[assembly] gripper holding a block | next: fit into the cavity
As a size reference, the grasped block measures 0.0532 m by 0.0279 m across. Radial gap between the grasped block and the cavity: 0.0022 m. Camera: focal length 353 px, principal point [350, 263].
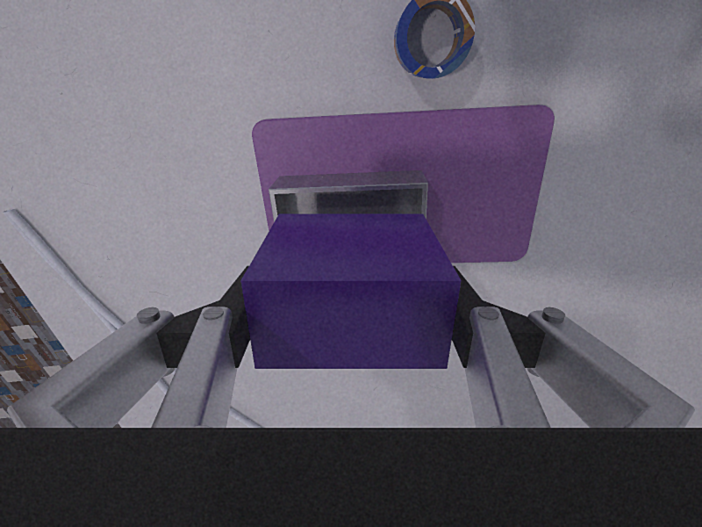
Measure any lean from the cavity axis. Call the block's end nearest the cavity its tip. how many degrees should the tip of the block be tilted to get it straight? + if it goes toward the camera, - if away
+3°

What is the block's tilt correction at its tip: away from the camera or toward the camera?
The tip needs 3° toward the camera.

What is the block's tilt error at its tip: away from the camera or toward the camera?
The tip is off by 3° away from the camera.

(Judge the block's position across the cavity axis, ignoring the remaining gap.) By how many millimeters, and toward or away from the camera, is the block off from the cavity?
3 mm away from the camera.

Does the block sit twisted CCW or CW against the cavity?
It sits twisted 3° CW.

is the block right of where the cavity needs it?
yes

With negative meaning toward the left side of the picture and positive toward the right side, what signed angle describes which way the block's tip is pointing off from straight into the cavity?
-2°

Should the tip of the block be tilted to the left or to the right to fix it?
The tip should be tilted to the right.

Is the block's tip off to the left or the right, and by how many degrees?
The left, 2°
